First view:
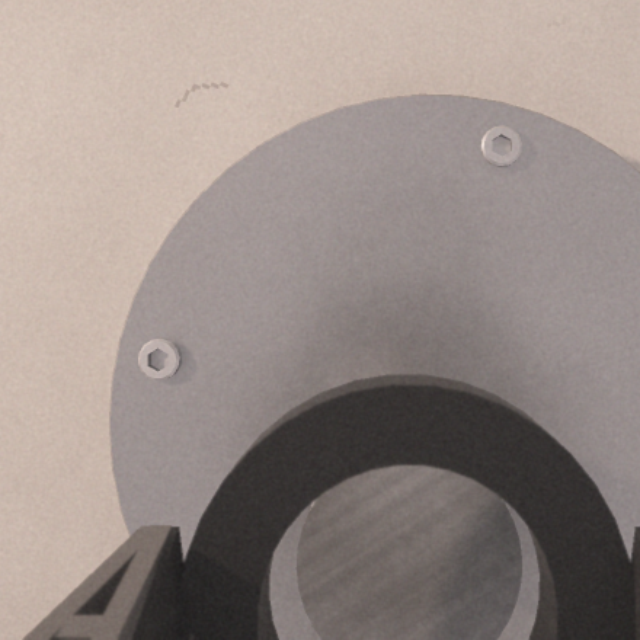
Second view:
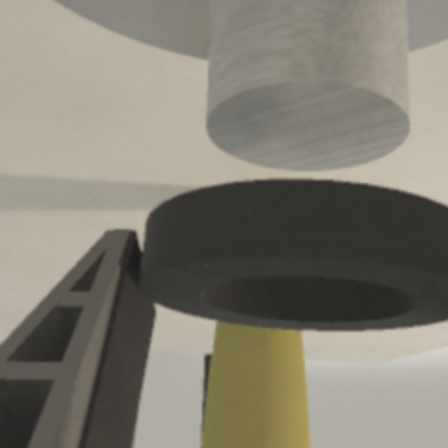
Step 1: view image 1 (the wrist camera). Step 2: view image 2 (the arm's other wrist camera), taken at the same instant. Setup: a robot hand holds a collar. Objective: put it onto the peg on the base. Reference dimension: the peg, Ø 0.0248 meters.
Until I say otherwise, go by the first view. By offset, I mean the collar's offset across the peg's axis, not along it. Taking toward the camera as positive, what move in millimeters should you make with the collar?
-3 mm
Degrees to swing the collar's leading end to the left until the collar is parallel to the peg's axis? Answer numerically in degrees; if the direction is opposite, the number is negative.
-2
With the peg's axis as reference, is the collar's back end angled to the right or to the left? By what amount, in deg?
Right, 2°
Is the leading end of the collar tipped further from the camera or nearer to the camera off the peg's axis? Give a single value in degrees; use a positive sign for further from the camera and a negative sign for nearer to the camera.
0
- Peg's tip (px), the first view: (409, 564)
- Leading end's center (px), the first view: (405, 584)
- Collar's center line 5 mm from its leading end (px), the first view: (407, 605)
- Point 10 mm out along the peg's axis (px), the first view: (409, 600)
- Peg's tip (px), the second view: (307, 132)
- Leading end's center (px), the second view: (310, 238)
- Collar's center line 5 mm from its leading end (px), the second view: (309, 278)
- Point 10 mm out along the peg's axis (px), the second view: (307, 209)
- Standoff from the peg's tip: 13 mm
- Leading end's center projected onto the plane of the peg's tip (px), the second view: (311, 141)
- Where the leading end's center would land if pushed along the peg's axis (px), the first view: (405, 540)
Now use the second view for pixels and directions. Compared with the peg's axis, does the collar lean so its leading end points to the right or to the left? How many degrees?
Right, 2°
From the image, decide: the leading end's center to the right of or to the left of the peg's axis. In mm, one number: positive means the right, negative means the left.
0
